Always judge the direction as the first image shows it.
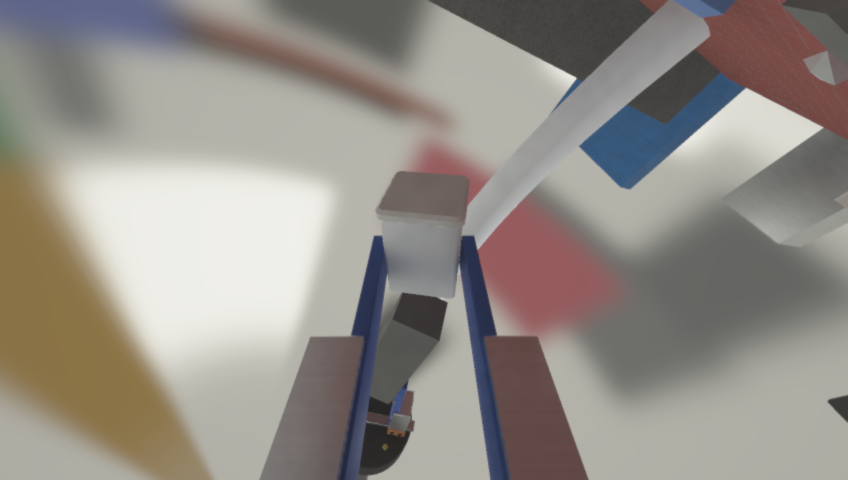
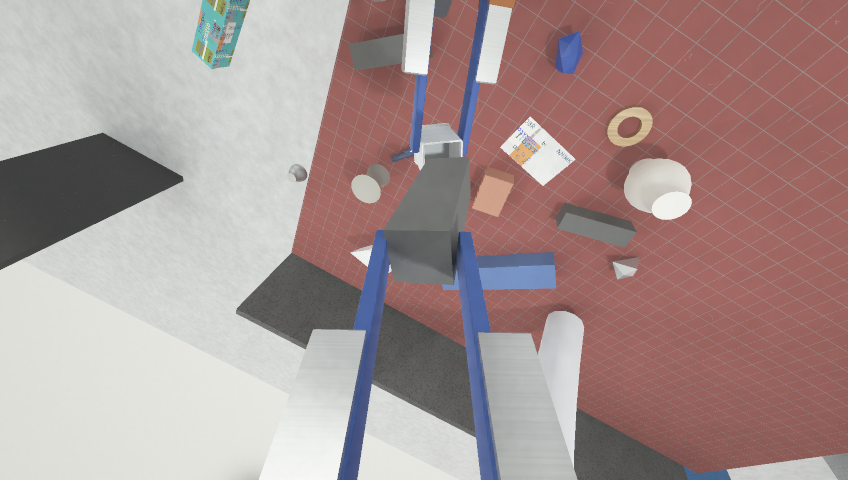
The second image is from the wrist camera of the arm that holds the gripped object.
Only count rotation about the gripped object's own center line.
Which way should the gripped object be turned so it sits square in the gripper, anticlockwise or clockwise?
anticlockwise

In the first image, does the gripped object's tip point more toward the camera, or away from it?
toward

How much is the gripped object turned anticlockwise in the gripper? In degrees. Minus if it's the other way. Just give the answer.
-7
